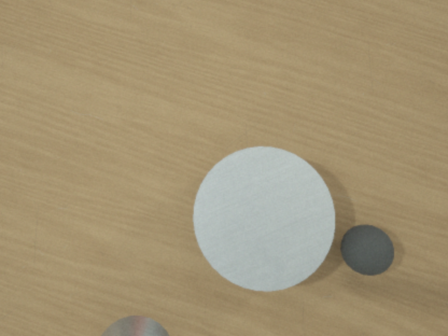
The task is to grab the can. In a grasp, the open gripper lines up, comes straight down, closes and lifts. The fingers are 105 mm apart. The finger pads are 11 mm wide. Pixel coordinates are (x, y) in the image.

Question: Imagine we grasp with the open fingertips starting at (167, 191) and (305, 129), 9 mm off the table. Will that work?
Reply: No
